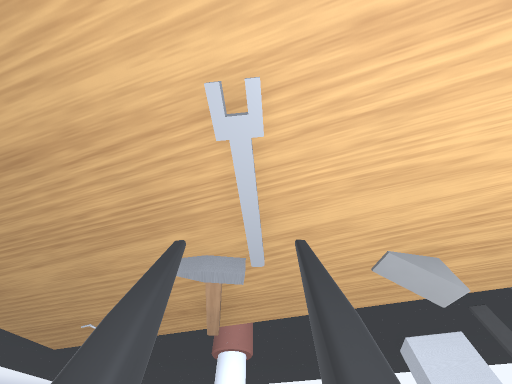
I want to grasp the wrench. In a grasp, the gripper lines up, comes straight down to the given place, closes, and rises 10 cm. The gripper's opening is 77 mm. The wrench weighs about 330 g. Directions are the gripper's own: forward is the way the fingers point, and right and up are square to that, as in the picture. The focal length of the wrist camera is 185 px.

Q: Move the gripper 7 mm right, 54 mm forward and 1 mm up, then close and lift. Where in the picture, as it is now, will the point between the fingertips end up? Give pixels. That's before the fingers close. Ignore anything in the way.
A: (251, 196)

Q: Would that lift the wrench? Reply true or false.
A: false
